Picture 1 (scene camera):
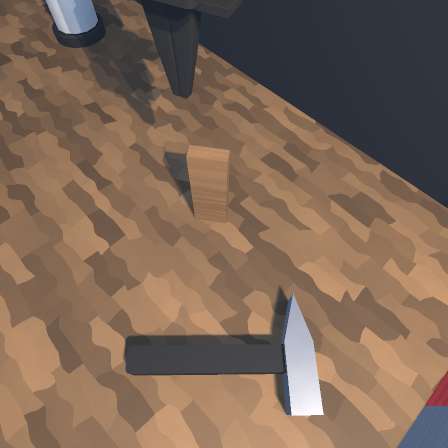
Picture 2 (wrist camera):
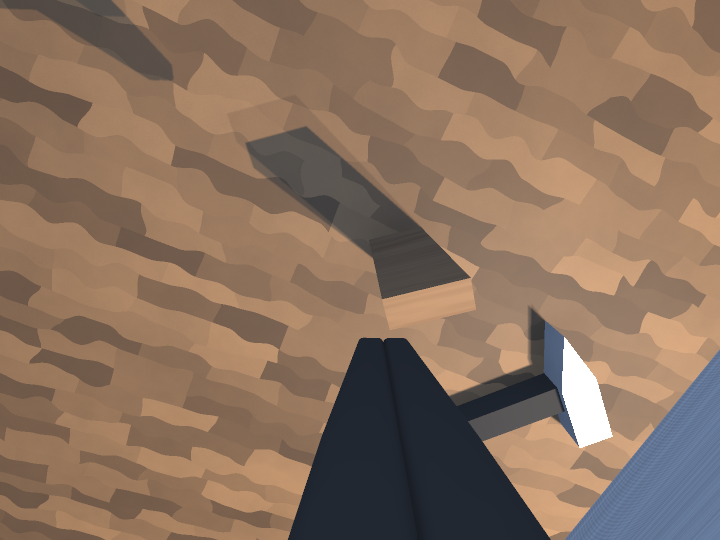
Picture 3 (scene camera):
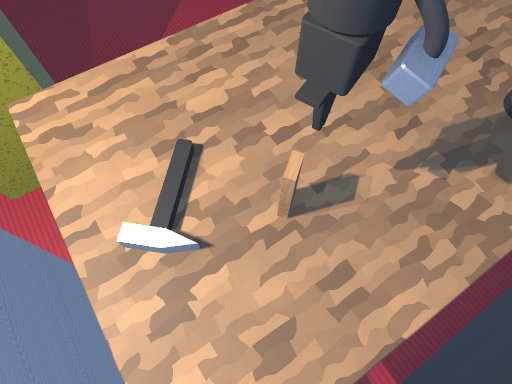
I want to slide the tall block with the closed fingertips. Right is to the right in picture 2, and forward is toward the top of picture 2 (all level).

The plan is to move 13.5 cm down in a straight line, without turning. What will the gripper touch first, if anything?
The tall block
